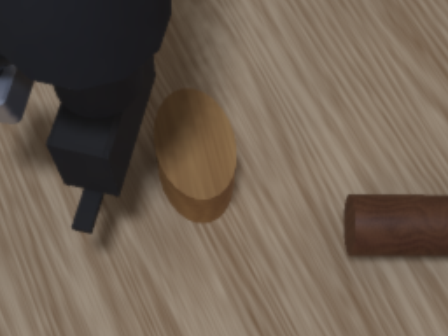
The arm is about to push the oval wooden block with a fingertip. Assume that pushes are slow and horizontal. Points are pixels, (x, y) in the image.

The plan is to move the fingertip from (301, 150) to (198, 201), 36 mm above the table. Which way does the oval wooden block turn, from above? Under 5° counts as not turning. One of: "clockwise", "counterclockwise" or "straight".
clockwise
